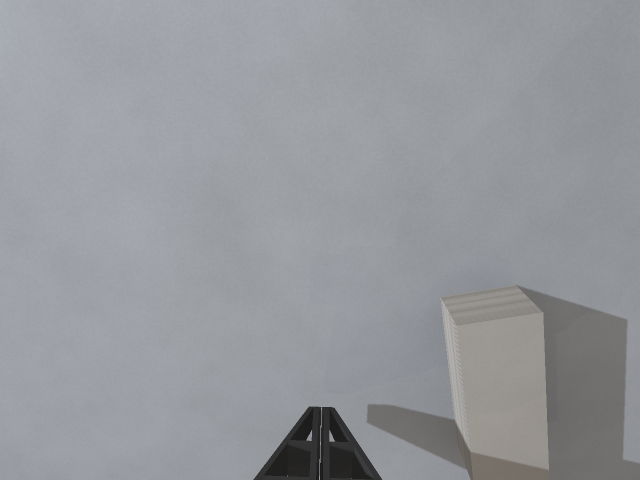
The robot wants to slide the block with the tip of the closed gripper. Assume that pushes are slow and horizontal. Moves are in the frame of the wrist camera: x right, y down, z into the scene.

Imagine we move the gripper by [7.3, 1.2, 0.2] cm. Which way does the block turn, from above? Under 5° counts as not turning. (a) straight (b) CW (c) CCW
c

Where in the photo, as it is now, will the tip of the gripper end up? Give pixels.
[524, 448]
